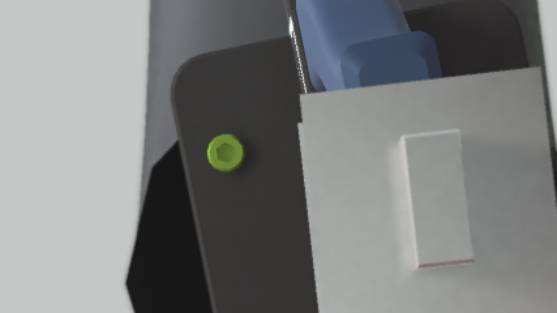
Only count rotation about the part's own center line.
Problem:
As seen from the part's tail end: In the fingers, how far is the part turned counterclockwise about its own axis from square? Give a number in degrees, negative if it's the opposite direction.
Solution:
5

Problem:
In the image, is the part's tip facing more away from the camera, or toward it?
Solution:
toward
